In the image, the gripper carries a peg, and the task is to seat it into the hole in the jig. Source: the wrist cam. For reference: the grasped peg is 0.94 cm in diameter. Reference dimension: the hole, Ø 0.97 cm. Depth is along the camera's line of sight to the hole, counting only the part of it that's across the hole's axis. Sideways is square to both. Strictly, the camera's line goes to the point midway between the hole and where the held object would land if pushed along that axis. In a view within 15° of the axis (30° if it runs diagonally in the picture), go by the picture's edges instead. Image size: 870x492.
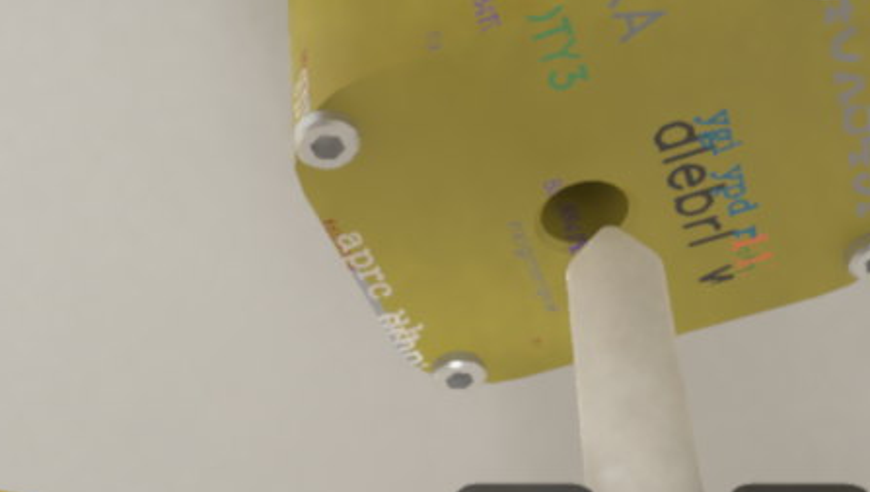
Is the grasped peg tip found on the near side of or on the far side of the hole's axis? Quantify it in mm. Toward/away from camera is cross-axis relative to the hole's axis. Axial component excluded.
Near side, 4.2 mm
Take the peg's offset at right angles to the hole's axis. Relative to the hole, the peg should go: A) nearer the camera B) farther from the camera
B
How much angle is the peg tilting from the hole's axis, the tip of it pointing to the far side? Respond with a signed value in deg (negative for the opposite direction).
3
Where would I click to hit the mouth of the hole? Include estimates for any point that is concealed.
[586, 218]
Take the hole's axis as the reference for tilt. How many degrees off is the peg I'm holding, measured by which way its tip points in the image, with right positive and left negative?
7°
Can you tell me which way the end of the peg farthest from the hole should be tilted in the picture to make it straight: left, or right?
Right
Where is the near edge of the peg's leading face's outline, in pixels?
[607, 226]
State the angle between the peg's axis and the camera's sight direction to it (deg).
45°
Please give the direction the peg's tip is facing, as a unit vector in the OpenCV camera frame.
[0.12, -0.67, 0.74]
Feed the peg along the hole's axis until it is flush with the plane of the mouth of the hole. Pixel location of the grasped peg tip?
[594, 188]
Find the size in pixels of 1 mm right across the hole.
9.4
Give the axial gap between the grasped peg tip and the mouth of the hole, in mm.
7.0 mm
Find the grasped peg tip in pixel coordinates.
[609, 234]
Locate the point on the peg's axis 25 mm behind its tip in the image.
[636, 436]
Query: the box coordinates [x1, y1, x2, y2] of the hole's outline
[542, 186, 630, 248]
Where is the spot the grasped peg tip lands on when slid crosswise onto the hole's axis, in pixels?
[600, 264]
